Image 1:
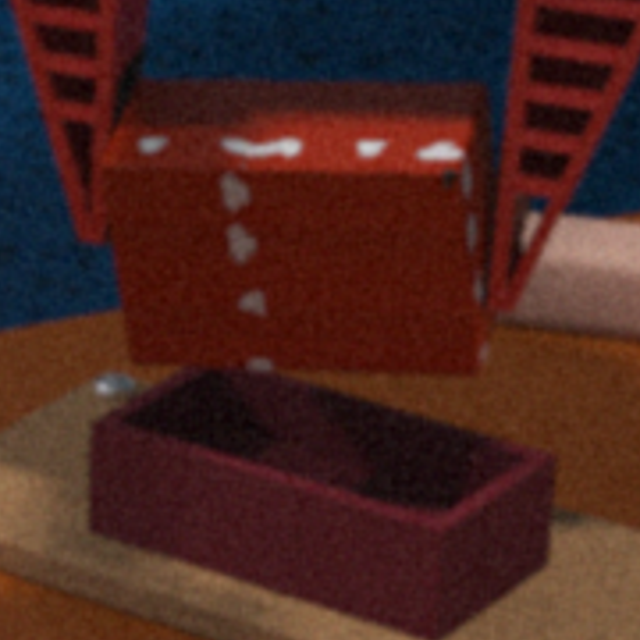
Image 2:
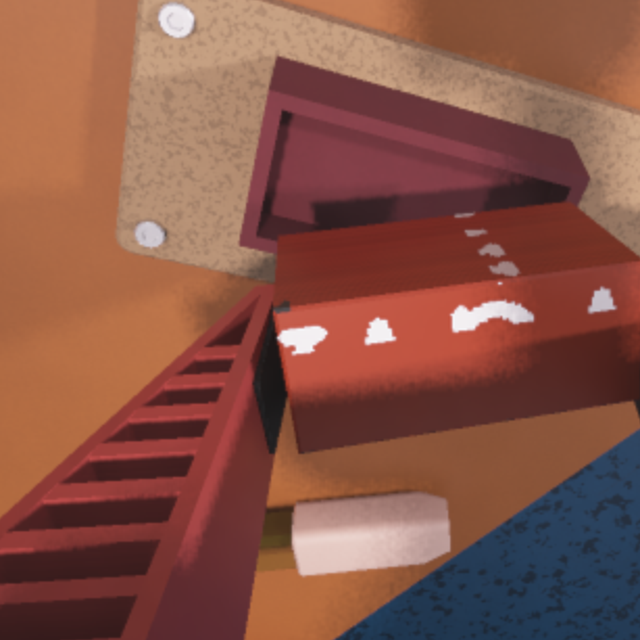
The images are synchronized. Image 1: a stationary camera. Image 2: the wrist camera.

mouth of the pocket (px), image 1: [321, 438]
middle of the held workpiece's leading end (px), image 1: [318, 327]
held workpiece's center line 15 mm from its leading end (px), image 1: [305, 219]
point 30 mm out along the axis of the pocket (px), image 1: [332, 195]
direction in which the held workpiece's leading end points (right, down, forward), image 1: [0.16, 0.75, 0.64]
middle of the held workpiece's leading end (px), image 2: [433, 277]
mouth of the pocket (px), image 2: [414, 211]
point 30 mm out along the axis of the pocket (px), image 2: [428, 331]
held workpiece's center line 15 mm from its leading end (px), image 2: [451, 316]
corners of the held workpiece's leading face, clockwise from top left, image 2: [278, 235], [569, 200], [571, 314], [298, 353]
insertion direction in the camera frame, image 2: [-0.11, -0.60, 0.80]
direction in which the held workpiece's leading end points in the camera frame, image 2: [-0.20, -0.39, 0.90]
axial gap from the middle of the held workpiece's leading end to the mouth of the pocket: 11.9 mm
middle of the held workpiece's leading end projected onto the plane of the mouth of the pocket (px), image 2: [427, 234]
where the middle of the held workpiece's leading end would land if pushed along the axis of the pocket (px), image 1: [314, 422]
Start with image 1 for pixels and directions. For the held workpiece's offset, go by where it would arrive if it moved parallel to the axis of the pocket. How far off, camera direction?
4.4 mm too far from the camera.
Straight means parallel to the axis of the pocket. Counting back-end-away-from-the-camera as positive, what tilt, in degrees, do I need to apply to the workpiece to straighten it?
12 degrees
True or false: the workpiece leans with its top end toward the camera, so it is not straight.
True
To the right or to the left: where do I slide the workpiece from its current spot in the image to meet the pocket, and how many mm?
To the right, 0.9 mm
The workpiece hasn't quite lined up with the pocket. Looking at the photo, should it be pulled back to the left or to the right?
It should be pulled back to the right.
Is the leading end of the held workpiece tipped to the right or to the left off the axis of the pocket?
right
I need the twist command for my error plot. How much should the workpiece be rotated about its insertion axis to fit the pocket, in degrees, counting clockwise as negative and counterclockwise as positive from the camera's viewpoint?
-20°
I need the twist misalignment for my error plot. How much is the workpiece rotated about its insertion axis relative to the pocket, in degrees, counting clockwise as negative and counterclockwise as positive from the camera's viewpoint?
20°
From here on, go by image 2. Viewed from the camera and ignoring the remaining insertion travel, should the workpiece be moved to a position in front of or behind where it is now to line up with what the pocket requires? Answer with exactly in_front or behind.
in_front
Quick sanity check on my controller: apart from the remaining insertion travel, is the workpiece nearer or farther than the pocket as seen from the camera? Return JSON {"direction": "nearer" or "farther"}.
{"direction": "farther"}
